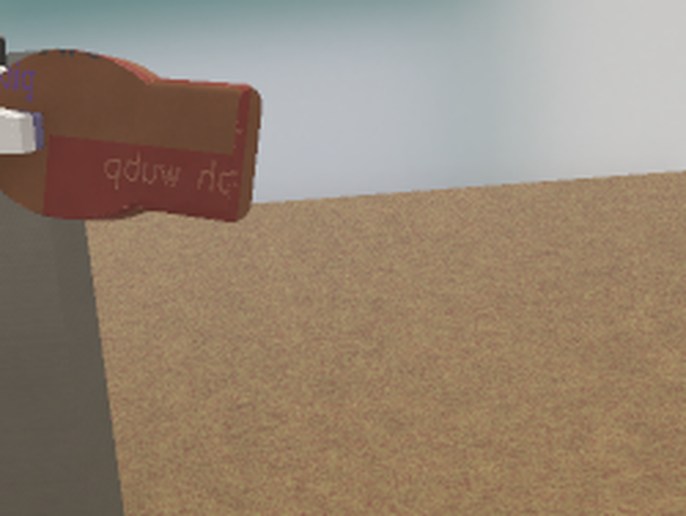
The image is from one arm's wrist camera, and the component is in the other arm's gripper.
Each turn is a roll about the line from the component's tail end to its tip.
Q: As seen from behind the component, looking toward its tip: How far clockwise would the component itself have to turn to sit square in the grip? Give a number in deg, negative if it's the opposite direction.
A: 13.7
